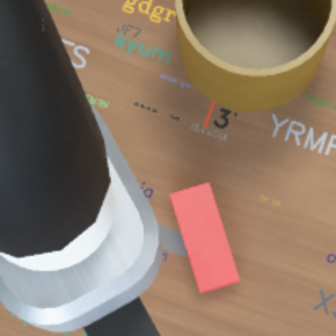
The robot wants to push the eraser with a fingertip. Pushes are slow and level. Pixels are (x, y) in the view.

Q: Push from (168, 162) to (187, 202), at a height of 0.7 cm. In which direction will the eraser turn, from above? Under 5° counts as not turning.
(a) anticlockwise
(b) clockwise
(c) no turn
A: c
